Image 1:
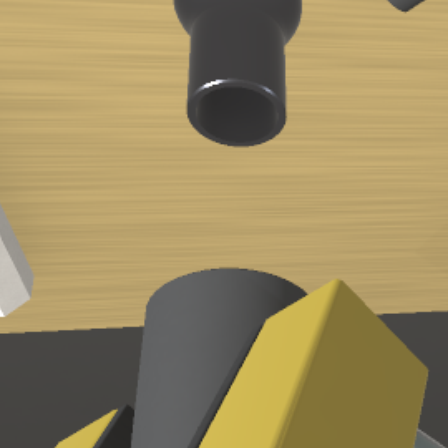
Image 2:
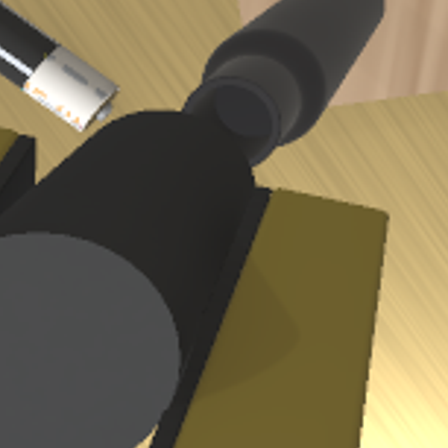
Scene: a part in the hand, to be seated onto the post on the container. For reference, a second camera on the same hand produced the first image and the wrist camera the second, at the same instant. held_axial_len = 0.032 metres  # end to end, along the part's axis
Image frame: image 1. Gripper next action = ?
It's lined up and straight, so push it straight on.
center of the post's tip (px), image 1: [237, 115]
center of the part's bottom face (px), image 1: [234, 313]
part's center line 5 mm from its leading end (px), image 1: [231, 357]
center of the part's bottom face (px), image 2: [163, 197]
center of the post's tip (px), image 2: [230, 124]
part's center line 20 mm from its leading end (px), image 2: [97, 284]
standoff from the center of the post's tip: 26.9 mm
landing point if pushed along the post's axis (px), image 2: [231, 125]
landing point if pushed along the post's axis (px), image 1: [236, 115]
